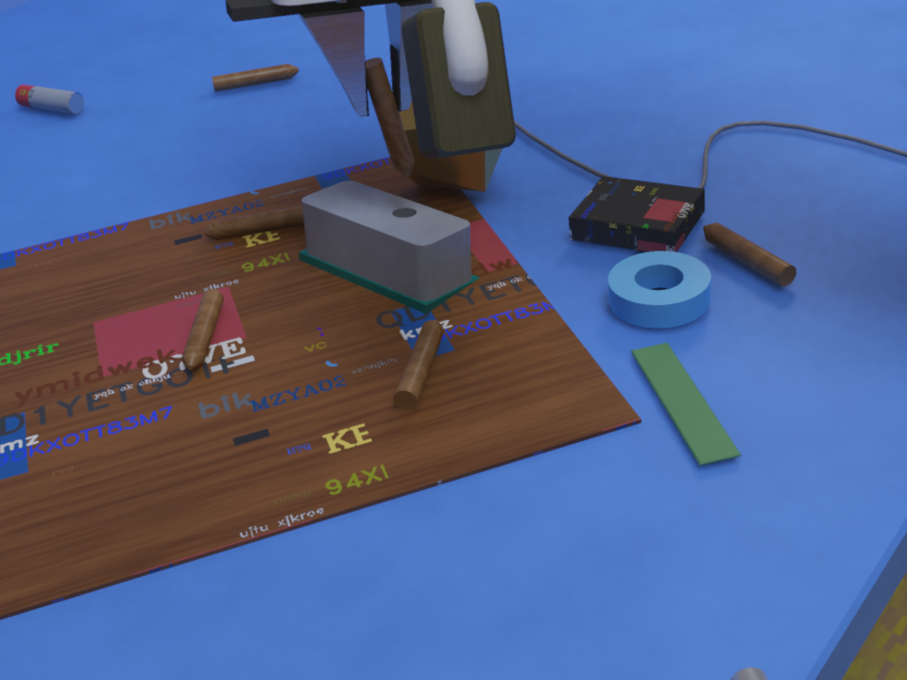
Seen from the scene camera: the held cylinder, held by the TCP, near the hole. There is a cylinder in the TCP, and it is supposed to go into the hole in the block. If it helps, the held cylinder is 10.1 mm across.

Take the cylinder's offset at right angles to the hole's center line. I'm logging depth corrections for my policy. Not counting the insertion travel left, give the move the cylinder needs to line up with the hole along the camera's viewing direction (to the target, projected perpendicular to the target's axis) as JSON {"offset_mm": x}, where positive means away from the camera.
{"offset_mm": 2.3}
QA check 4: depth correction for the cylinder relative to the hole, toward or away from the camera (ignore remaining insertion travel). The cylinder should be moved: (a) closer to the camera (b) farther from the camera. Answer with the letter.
b
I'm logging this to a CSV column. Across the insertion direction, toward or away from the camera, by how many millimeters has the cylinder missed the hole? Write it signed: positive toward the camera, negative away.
2.3
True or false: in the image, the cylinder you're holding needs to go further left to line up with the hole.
True
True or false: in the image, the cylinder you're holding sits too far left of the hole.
False
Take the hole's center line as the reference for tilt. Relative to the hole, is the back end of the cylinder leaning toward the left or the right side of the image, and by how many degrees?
Toward the left side, 13 degrees
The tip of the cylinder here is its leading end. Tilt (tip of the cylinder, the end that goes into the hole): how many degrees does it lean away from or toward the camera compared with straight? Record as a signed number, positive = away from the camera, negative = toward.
4°
